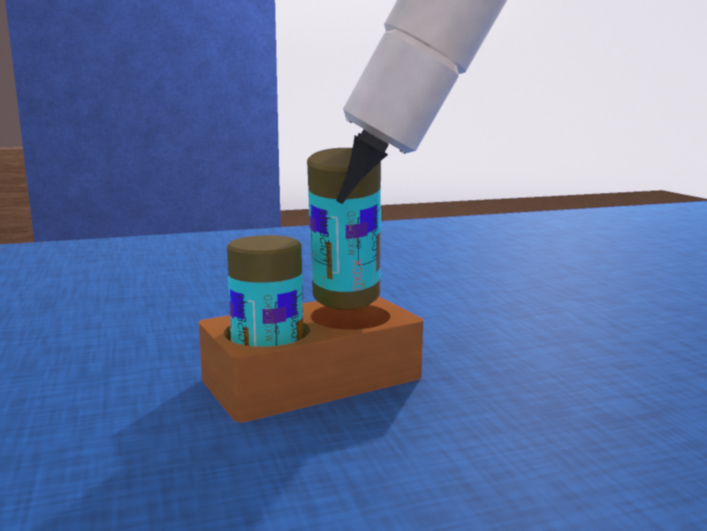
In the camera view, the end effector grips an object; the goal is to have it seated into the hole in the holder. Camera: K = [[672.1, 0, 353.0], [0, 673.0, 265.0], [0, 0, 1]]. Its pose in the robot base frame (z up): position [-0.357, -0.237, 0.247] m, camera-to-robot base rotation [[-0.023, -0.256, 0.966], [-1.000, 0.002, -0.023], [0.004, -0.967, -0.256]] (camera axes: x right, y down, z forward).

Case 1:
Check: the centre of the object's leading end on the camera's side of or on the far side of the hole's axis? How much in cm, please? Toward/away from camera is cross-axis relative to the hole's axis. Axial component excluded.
Hard to tell from this view: probably between 0.50 cm to the camera's side and 0.50 cm to the far side. A closer look or another angle would help.
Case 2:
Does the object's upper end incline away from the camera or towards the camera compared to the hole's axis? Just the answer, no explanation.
Towards
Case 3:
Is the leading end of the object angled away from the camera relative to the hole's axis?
Yes
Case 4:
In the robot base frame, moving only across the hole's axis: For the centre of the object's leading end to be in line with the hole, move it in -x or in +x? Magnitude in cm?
Hard to tell from this view: probably between 0.50 cm -x and 0.50 cm +x. I'd look again from closer, or from another side.
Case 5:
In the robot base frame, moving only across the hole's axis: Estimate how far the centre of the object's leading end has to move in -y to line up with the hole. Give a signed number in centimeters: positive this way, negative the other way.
0.30
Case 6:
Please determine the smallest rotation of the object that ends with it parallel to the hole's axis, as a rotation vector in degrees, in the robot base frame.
[1, 11, 0]
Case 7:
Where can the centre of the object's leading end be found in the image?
[346, 294]
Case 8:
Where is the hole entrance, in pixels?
[350, 315]
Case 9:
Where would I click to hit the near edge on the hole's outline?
[350, 329]
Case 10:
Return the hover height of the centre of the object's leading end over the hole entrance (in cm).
1.60 cm
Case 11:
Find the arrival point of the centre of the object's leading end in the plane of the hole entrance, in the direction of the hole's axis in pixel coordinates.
[346, 314]
